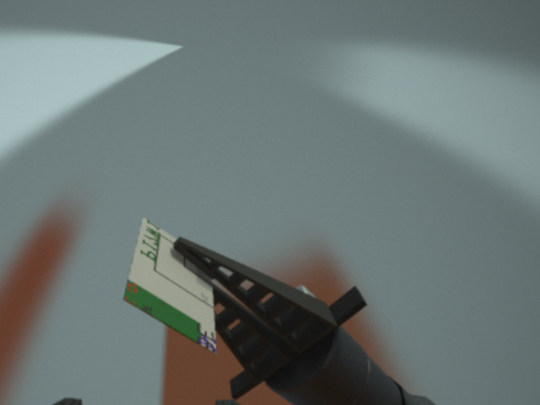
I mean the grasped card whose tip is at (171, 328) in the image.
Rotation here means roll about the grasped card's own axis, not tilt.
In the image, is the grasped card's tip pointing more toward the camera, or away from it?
Toward
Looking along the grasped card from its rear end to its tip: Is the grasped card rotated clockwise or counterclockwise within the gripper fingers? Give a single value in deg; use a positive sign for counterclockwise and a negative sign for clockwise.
-5
